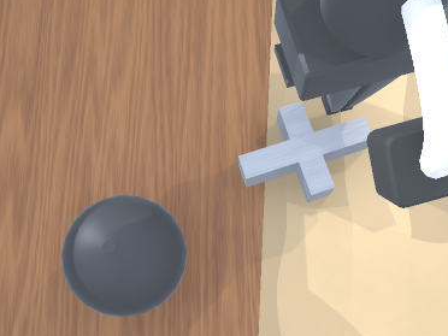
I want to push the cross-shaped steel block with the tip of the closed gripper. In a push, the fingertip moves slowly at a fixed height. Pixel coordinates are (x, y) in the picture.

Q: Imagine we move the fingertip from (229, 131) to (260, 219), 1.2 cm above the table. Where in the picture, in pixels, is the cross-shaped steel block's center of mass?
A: (304, 152)

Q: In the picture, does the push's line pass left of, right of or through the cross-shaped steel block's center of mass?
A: Left of it

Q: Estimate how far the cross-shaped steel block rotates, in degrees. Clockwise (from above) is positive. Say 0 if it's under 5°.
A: -47
